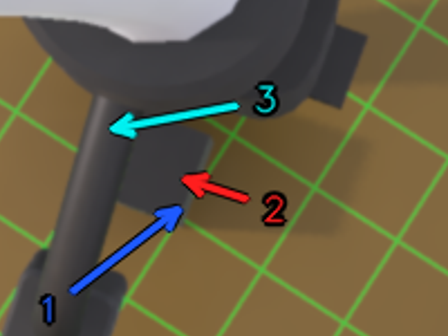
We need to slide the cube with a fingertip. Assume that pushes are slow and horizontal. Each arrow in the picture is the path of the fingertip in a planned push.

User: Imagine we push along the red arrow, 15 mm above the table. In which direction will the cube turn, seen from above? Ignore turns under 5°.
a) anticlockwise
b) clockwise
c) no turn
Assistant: c
